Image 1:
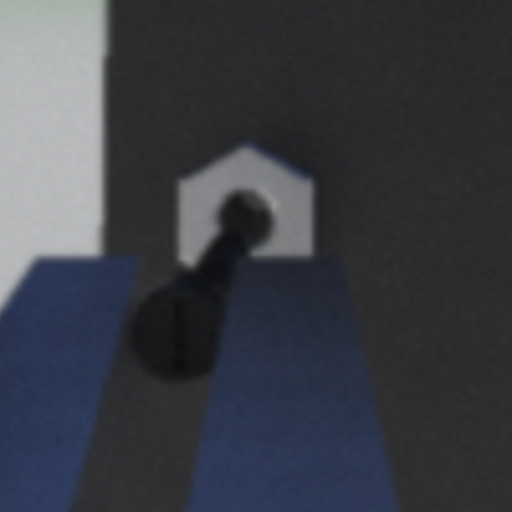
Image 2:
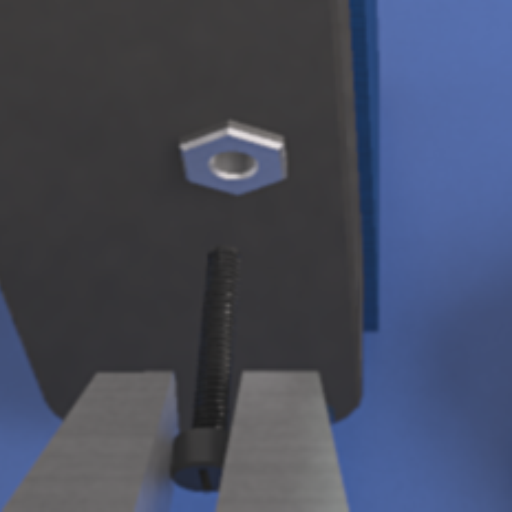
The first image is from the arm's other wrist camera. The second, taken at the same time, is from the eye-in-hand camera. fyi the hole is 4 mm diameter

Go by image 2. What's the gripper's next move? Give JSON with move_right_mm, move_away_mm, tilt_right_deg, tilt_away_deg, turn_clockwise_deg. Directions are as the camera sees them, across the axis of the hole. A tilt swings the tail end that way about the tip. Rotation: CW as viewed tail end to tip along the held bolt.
{"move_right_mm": 0.2, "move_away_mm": 0.1, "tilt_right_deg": 0, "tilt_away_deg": 0, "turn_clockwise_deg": 0}
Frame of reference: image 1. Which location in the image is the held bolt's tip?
(229, 251)
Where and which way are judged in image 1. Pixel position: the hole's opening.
(245, 218)
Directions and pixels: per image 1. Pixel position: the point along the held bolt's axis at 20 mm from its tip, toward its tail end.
(180, 334)
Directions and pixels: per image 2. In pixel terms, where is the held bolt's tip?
(224, 253)
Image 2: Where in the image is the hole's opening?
(233, 165)
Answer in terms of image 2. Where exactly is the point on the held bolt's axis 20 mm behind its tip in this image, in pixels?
(205, 477)
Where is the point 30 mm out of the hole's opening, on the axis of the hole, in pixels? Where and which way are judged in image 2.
(206, 487)
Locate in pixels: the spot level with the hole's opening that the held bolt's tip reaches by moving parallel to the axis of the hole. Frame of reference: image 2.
(231, 164)
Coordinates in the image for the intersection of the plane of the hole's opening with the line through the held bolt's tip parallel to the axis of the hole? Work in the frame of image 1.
(247, 220)
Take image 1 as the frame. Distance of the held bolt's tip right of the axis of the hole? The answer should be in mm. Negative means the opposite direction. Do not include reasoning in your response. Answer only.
+0.1
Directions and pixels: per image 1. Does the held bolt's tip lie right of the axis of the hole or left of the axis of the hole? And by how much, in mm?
right, 0.1 mm
